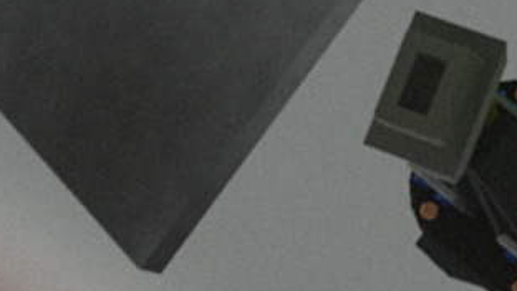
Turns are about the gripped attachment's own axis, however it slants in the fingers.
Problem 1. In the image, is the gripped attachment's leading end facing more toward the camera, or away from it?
Toward

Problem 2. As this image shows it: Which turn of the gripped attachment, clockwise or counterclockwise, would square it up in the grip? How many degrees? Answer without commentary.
Clockwise, 18.3 degrees
